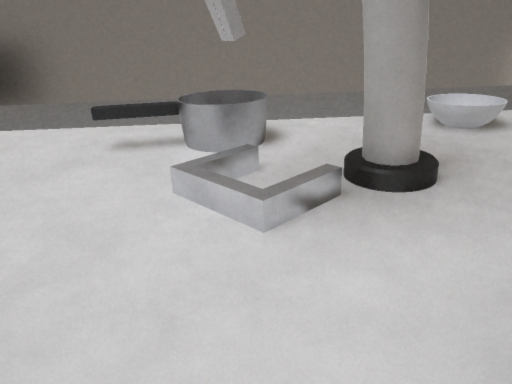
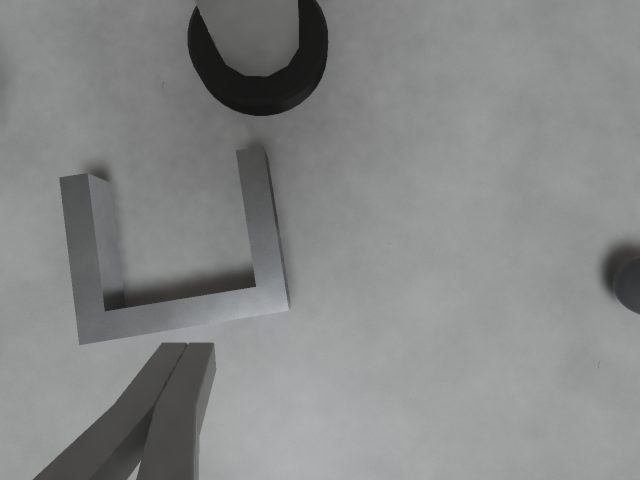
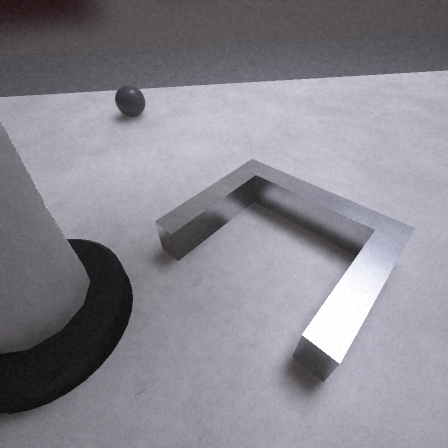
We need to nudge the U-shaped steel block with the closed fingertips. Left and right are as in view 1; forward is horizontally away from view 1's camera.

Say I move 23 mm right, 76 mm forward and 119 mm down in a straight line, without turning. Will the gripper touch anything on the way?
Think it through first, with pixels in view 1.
Path of the gripper's tip: (233, 37) to (268, 168)
Height above the table: 139 mm to 19 mm
Nothing is in the way.
Answer: No
